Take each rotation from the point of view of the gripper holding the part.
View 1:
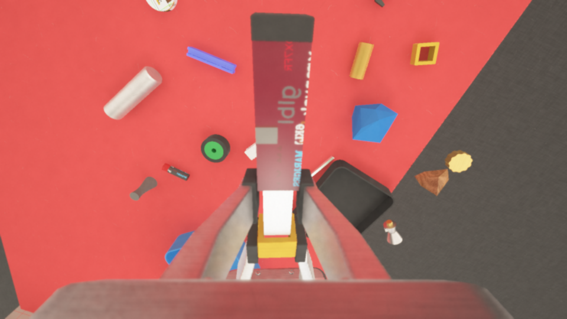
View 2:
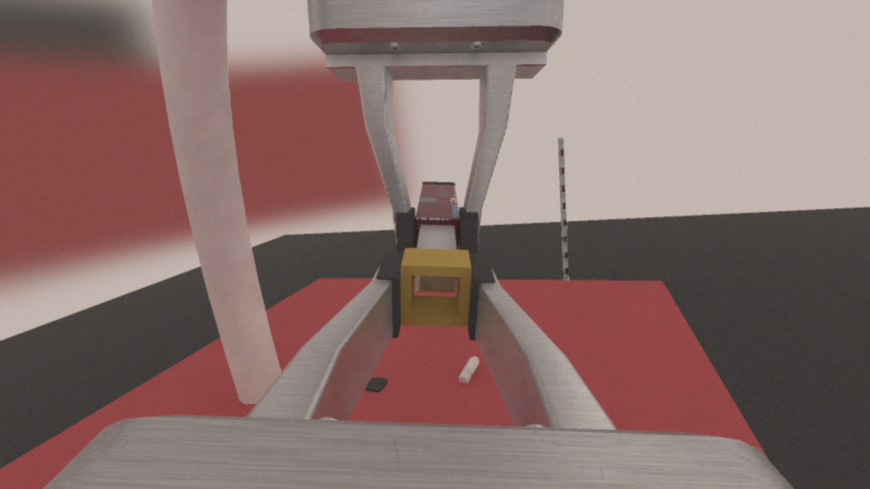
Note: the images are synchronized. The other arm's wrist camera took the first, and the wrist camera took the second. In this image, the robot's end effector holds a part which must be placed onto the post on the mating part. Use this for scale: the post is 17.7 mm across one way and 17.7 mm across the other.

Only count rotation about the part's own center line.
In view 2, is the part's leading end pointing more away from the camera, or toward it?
away
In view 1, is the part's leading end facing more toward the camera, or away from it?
toward
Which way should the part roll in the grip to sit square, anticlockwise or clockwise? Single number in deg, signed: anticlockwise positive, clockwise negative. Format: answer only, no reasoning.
0.0
